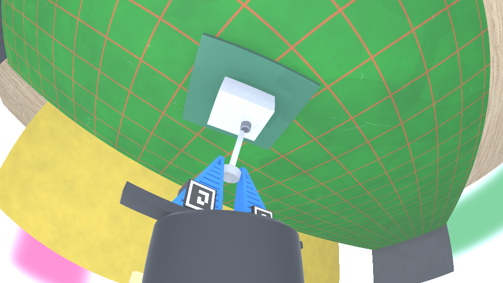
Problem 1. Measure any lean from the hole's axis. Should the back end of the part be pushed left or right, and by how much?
Right, 5°
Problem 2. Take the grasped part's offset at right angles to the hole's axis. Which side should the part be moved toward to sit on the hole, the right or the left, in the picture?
right
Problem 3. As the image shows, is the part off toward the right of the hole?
No
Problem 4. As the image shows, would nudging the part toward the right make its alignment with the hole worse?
No
